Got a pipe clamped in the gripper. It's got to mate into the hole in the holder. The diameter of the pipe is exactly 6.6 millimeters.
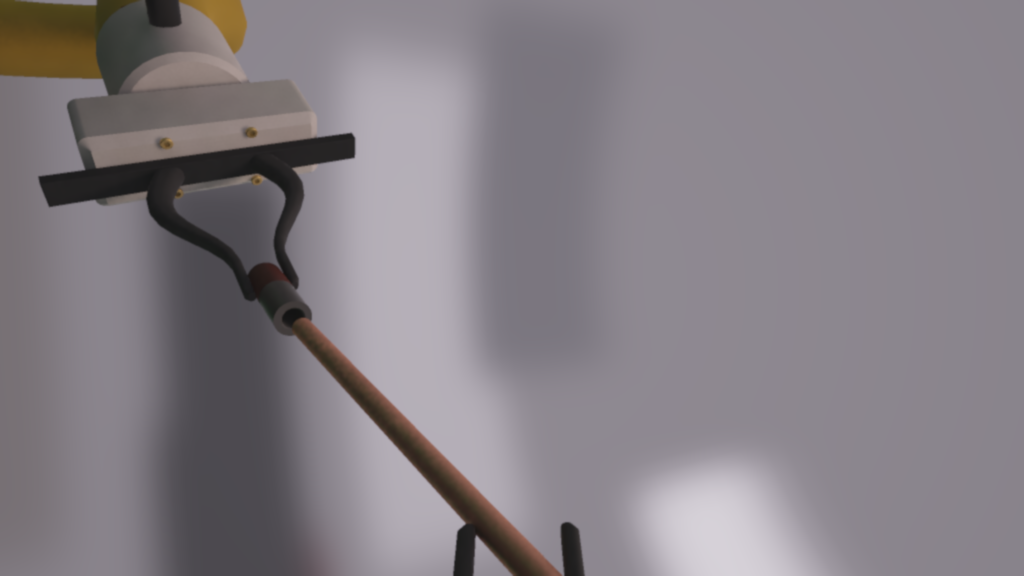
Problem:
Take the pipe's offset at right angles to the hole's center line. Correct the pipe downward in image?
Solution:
Yes

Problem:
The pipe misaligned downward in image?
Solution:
No

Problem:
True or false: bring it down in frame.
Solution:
True

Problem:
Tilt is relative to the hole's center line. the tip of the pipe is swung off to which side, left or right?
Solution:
left

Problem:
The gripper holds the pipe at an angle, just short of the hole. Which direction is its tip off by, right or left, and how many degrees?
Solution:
Left, 4 degrees

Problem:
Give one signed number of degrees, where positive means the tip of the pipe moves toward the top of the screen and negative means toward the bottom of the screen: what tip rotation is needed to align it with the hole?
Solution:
2
